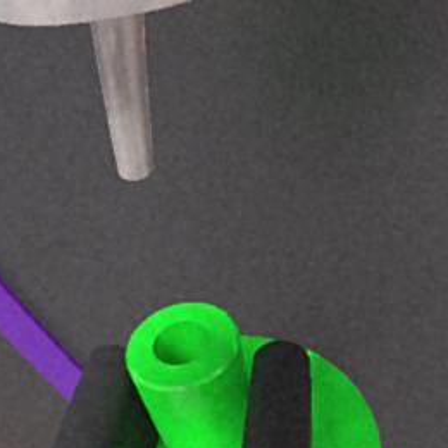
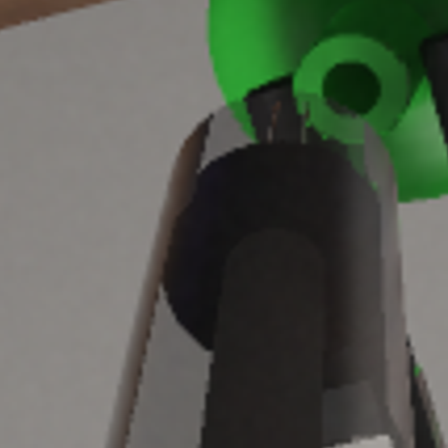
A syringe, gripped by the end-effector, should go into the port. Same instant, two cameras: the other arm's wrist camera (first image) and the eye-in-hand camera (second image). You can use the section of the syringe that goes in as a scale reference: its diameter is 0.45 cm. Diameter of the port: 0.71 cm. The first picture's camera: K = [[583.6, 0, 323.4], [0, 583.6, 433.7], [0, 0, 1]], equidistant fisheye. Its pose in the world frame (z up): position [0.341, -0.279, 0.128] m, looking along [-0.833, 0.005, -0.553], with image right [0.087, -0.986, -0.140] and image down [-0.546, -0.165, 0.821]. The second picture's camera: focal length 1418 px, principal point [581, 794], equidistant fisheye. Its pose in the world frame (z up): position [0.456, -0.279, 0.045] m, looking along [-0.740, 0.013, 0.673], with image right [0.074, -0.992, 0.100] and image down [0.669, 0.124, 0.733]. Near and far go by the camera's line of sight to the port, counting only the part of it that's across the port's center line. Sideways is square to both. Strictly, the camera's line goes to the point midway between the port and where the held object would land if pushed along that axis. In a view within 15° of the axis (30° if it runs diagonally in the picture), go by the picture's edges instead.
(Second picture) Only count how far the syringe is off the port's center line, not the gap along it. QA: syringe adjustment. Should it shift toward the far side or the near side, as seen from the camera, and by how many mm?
Far side, 2.2 mm

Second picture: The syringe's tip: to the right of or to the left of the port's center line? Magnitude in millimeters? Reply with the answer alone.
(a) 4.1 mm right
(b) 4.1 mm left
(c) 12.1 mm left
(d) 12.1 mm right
b

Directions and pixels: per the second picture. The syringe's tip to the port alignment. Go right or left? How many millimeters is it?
Right, 4.1 mm

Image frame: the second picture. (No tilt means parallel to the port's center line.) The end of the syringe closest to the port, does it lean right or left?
It leans left.

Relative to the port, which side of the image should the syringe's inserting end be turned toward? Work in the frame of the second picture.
Right
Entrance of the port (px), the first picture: [181, 342]
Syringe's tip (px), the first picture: [136, 169]
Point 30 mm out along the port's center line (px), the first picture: [111, 116]
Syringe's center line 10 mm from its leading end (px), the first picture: [124, 85]
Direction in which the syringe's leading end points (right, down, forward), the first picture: [-0.11, 0.43, 0.90]
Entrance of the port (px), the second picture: [351, 89]
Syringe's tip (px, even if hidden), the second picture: [291, 110]
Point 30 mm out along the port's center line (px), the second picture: [295, 175]
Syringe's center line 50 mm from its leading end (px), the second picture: [267, 359]
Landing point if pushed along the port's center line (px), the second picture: [332, 55]
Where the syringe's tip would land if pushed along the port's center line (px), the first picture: [180, 315]

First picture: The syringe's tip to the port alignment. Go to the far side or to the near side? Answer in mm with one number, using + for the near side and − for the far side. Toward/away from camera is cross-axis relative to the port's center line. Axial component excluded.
4.5
